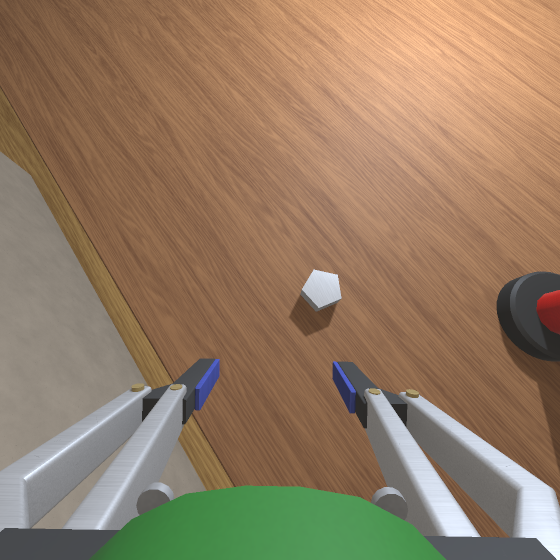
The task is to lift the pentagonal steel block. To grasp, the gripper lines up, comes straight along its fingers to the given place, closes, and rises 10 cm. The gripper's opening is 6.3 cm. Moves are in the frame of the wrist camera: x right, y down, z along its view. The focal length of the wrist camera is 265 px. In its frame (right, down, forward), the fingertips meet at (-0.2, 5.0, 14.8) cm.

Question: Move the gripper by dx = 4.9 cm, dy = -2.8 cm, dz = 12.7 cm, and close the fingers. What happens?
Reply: It's held firmly, and lifts cleanly.

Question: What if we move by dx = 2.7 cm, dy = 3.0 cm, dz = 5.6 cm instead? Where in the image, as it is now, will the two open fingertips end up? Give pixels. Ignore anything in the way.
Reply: (271, 382) and (352, 383)

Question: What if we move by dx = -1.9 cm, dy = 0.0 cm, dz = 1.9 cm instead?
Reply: (195, 357) and (295, 359)
